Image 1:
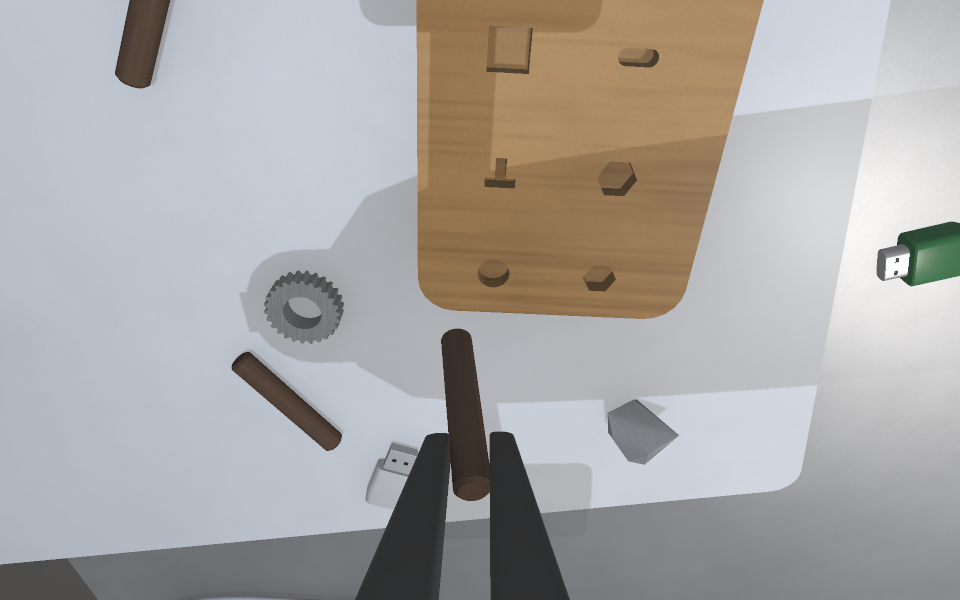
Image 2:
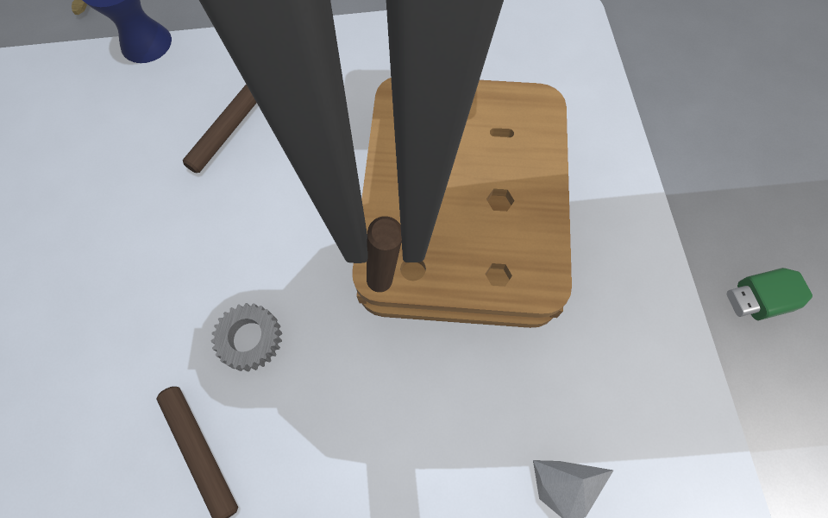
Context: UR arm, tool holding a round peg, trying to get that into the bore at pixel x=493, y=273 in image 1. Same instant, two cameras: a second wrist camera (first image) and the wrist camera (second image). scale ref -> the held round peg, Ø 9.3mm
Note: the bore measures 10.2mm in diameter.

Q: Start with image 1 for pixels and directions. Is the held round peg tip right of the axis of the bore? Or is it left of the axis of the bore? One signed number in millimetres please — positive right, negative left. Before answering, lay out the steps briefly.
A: Tip at (456, 337), bore at (493, 273)
Gap along the axis ≈ 19.0 mm
Pushed straight in, it lands at (458, 304)
Its miss has a component of 34.3 px left
Scale that way ≈ 3.09 px/mm
Offset = 34.3 / 3.09 = 11.1 mm
=> -11.1
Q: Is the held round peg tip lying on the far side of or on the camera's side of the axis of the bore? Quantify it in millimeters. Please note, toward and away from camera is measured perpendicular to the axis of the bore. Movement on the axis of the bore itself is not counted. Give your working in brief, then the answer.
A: Image 1: tip at (456, 337), bore at (493, 273)
Image 2: tip at (379, 280), bore at (413, 268)
Let g be the gap along the axis, d the offset away from image 1's camera, and s the offset to the right in image 1
s ≈ -11.1 mm
In image 1 it looks 19.1 mm out along the axis: 0.49 g + 0.87 d + 0.05 s = 19.1
In image 2 it looks -3.6 mm out along the axis: 0.35 g - 0.93 d - 0.09 s = -3.6
Solving: g = 18.8 mm, d = 12.0 mm
=> Far side, 12.0 mm
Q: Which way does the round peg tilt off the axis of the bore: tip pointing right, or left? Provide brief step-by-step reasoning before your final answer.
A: Tip at (456, 337)
50 mm back along its center line: (471, 475)
If it were straight, that would be at (448, 462)
The difference has a component of 23.3 px right
At about 4.25 px/mm, that's 23.3 / 4.25 = 5.5 mm
Its back end leans asin(5.5 / 50) = 6° that way, so its tip points left
=> Left
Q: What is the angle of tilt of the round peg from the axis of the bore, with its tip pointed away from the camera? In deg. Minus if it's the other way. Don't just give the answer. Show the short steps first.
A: If it were straight, the round peg would be seen about 35° from end-on
It's seen about 41° from end-on
Its back end leans 41 - 35 = 6° away from the camera, so its tip points towards the camera
=> -6
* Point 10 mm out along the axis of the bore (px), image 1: (493, 289)
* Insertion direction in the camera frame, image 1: [0.00, -0.53, 0.85]
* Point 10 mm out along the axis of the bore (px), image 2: (412, 259)
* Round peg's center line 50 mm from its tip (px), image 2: (384, 237)
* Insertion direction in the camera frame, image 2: [0.01, 0.36, 0.93]
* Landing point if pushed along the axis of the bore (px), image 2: (383, 296)
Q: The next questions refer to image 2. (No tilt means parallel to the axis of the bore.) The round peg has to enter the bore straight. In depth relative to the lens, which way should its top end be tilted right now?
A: Away from the lens
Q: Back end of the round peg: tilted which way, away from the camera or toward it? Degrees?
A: Toward the camera, 7°
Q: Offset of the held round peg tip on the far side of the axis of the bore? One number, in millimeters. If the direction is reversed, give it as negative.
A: -9.7
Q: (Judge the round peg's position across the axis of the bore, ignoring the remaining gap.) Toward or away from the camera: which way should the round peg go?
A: Away from the camera
